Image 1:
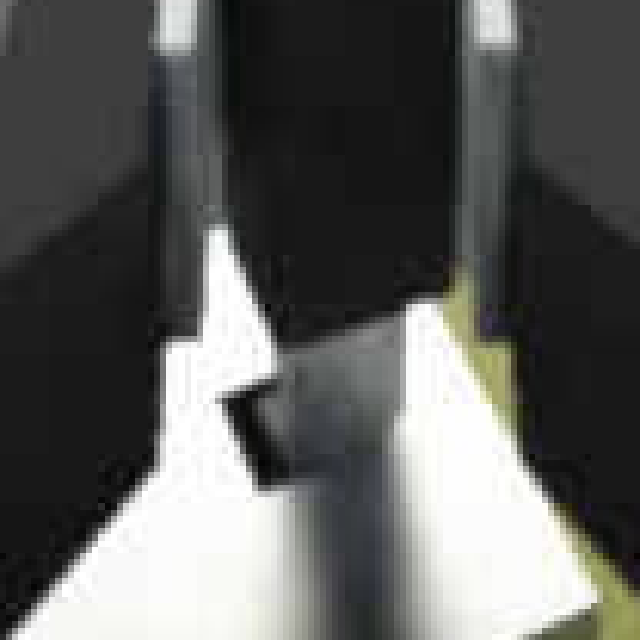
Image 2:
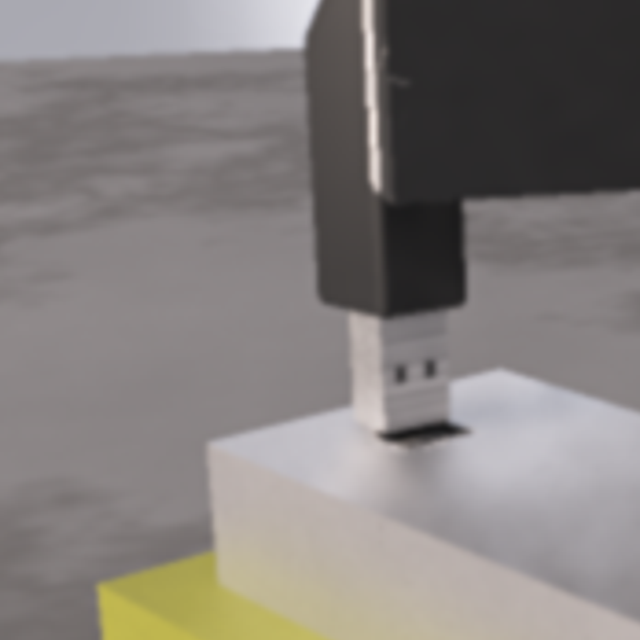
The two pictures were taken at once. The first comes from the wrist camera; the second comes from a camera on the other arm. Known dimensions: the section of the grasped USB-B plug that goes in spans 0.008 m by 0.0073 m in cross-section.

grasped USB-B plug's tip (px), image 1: (342, 397)
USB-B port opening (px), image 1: (288, 423)
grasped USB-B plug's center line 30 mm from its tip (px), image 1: (337, 53)
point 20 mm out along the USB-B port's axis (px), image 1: (267, 194)
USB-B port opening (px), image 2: (419, 433)
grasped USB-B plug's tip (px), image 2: (397, 420)
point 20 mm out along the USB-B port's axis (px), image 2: (409, 237)
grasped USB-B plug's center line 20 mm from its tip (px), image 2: (388, 225)
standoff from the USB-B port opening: 0.4 mm
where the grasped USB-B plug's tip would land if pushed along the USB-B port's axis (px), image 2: (398, 424)
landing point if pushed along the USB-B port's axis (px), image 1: (342, 402)
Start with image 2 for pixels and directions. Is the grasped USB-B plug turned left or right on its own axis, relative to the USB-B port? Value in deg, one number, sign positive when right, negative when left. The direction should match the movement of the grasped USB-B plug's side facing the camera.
-2
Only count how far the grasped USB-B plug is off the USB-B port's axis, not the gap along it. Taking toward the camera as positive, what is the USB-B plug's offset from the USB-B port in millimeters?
-3.3 mm
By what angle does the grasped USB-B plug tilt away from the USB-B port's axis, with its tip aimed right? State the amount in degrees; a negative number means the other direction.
-1
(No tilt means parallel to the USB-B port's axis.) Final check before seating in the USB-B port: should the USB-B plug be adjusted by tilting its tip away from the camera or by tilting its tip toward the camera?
It should be adjusted by tilting its tip 3° away from the camera.
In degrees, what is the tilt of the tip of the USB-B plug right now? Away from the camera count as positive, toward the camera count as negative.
-3°
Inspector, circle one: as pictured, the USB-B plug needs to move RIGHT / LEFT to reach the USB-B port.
Right
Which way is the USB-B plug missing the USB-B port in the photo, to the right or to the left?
It's missing it to the left.
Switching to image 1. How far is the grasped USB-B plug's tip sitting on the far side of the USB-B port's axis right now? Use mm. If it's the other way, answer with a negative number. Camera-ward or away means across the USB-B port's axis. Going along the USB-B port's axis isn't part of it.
1.2
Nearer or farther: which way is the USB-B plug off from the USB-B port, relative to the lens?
Farther
